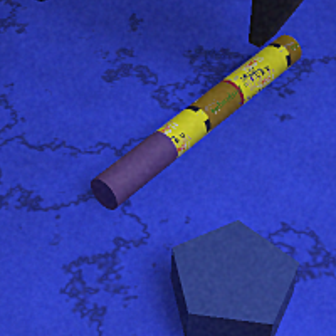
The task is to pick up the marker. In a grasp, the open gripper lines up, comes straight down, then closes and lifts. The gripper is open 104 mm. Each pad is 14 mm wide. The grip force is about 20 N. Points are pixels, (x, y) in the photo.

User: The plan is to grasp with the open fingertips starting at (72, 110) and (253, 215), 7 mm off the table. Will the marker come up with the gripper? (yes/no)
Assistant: yes
